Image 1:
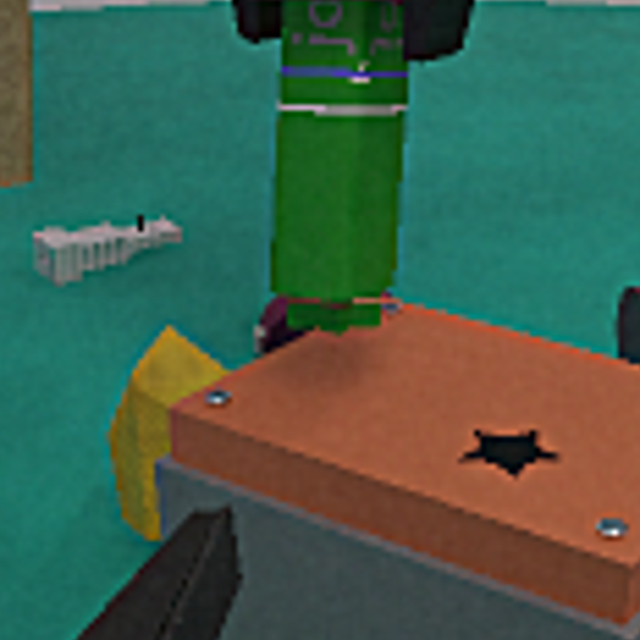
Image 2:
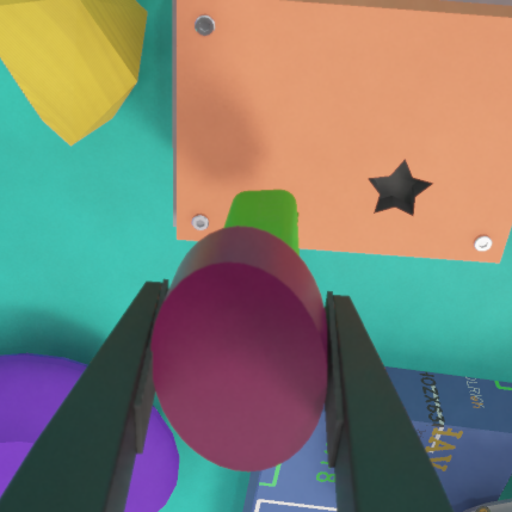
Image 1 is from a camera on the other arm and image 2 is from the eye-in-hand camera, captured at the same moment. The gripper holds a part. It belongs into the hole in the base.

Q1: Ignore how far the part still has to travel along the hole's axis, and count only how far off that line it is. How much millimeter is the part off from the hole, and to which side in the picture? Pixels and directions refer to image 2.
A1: 28.4 mm to the left

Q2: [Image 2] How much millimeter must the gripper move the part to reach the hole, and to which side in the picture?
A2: 28.4 mm to the right

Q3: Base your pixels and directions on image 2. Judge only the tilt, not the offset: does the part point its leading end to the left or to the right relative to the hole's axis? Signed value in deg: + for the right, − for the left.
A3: 2

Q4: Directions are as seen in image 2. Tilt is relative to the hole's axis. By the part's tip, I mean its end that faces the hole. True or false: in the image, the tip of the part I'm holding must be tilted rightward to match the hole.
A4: False

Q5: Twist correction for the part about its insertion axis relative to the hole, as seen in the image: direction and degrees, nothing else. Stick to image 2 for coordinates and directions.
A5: clockwise 9°

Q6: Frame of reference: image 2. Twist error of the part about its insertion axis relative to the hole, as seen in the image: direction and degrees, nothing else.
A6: counterclockwise 9°

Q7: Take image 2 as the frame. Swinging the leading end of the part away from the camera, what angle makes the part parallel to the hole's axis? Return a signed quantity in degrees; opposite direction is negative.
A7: -10
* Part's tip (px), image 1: (332, 324)
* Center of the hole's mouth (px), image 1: (509, 450)
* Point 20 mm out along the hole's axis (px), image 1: (517, 316)
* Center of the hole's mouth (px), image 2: (398, 190)
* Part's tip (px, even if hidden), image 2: (268, 222)
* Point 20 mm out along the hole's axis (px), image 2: (410, 238)
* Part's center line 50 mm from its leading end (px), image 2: (244, 345)
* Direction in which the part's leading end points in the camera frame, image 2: [0.09, -0.47, 0.88]
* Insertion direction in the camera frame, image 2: [0.04, -0.60, 0.80]
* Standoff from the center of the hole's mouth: 13.0 mm
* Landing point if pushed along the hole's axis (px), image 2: (269, 192)
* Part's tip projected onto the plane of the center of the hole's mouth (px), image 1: (333, 406)

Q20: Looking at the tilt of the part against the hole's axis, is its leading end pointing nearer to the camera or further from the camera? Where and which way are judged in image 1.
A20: Nearer

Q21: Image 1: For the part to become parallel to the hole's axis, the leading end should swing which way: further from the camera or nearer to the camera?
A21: Further

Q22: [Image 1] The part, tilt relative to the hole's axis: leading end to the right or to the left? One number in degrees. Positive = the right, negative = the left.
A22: -2

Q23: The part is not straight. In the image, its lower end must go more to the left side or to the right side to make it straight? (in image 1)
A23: right
